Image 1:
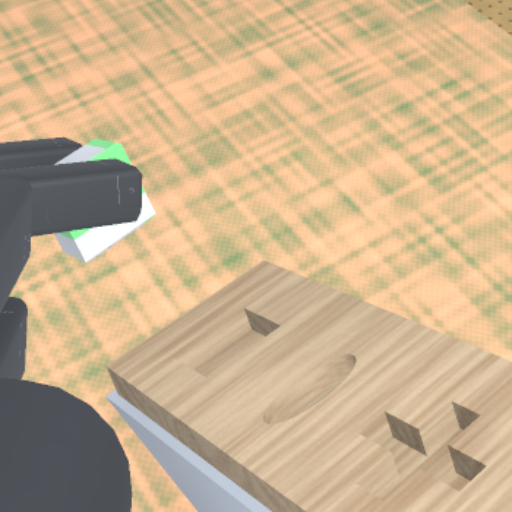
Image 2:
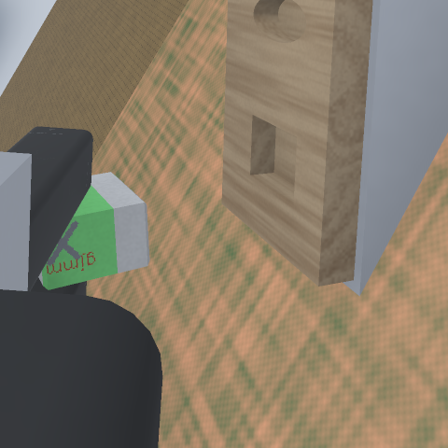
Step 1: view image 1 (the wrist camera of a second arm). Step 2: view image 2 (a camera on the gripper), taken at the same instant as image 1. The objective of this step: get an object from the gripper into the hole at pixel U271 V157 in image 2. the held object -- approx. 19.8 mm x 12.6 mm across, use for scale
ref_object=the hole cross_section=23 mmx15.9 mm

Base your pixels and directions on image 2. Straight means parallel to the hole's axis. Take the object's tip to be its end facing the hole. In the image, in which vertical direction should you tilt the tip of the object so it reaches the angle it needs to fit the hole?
Down
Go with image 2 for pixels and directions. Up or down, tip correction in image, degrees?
Down 5°
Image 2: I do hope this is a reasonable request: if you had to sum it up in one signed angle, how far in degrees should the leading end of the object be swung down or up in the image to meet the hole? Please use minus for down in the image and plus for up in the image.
-5°
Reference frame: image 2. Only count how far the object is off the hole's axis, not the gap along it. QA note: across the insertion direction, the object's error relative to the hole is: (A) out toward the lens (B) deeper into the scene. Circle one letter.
A
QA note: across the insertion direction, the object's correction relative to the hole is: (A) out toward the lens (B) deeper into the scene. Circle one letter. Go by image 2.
B
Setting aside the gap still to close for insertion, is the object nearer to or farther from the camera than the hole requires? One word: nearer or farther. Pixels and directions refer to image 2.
nearer
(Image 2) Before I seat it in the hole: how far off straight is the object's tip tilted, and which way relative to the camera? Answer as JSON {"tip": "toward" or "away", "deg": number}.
{"tip": "away", "deg": 2}
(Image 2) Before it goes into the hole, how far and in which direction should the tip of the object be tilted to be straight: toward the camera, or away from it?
2° toward the camera
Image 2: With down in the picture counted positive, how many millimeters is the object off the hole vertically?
9 mm
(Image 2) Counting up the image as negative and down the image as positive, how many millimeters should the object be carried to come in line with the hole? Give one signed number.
-9 mm
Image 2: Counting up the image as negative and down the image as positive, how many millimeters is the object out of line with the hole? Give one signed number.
+9 mm
